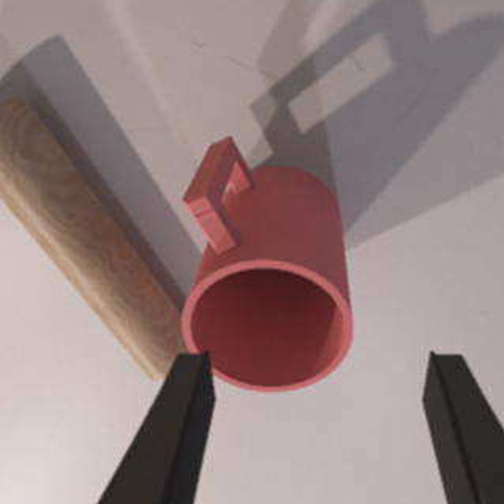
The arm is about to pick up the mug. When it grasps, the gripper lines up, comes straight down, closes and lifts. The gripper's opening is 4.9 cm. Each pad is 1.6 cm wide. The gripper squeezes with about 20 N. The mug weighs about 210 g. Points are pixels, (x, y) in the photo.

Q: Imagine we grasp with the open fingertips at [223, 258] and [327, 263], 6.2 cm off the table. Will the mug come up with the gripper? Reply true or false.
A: false
